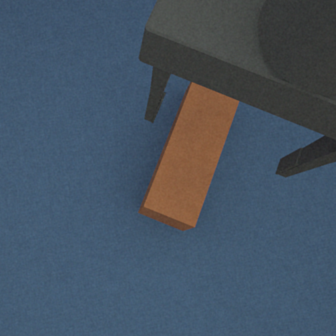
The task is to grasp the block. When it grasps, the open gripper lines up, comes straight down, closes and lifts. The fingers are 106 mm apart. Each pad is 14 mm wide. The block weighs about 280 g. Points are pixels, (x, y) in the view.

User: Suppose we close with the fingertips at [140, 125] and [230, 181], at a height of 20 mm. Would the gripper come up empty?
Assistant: No.
